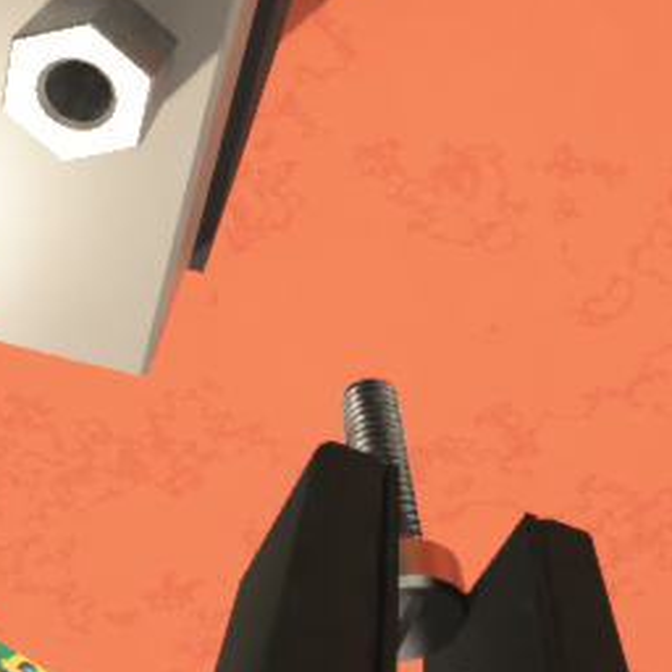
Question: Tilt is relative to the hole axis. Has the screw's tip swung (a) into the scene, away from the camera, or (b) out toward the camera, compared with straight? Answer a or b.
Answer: b
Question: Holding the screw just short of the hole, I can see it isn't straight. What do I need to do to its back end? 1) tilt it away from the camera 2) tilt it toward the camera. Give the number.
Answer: 2
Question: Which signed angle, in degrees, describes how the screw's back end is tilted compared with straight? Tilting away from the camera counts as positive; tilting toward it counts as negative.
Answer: +2°
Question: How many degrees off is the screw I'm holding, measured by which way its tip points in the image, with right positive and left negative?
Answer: -10°
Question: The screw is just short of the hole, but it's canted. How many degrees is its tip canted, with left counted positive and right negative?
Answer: +10°
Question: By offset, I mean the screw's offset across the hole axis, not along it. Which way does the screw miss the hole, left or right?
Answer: right
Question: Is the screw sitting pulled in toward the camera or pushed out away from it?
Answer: Pushed out away from the camera, 20.2 mm.
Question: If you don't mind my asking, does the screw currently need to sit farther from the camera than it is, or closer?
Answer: closer
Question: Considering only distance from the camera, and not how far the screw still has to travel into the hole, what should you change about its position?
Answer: Move it closer to the camera
